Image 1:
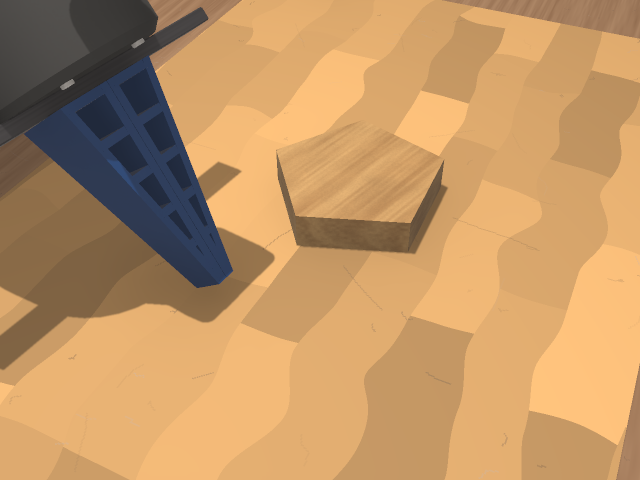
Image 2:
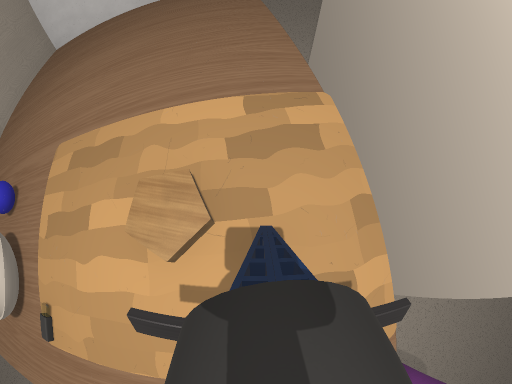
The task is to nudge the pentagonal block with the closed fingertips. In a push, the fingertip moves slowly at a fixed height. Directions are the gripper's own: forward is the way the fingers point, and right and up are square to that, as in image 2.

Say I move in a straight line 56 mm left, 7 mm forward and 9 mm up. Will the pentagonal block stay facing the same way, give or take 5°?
Yes.
